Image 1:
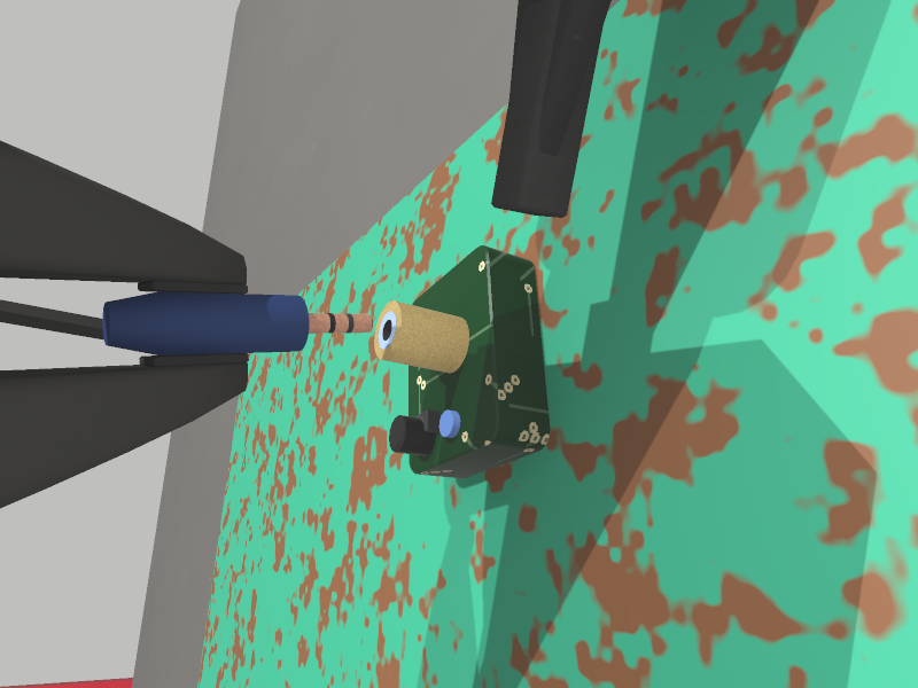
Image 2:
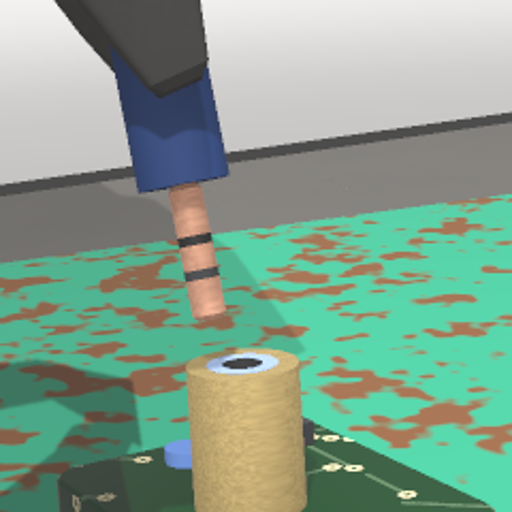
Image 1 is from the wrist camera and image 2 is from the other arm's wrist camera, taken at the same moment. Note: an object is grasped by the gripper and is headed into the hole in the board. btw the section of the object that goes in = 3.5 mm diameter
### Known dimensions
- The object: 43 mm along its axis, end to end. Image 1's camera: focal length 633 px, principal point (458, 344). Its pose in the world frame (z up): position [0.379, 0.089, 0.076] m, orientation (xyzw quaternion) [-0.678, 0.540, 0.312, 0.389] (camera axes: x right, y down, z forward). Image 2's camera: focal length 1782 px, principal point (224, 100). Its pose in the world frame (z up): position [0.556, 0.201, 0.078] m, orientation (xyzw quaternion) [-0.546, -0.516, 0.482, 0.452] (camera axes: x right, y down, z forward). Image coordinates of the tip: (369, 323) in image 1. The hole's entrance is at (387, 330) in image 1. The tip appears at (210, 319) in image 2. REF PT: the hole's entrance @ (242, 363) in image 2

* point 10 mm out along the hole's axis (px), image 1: (338, 319)
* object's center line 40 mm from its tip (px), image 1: (127, 323)
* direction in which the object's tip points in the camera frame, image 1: [0.80, -0.02, 0.61]
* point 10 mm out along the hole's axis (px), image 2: (236, 268)
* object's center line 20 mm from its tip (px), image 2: (172, 127)
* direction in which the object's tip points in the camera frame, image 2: [0.20, 0.98, -0.07]
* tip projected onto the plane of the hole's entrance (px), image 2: (213, 367)
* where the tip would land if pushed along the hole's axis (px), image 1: (394, 328)
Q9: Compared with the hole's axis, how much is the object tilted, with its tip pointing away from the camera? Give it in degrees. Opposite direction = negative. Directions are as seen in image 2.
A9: -11
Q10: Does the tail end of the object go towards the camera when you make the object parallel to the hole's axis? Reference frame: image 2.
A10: yes
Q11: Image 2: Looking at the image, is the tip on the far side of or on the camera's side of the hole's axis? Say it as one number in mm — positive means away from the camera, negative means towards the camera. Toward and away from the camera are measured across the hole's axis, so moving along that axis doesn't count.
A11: -0.6
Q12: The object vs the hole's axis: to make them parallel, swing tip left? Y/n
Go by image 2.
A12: yes
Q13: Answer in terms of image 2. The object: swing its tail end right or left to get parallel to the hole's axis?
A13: right
